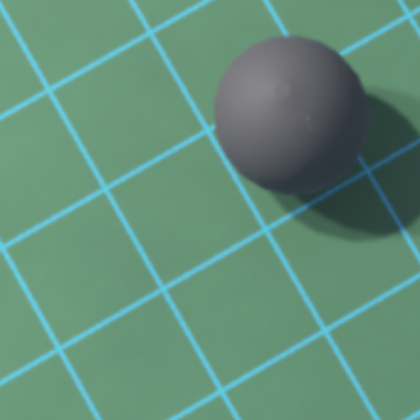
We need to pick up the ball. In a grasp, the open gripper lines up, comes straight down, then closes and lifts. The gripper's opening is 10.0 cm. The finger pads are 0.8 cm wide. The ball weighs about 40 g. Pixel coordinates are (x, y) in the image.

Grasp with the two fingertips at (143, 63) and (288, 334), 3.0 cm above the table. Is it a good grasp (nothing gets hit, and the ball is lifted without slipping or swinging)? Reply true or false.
false
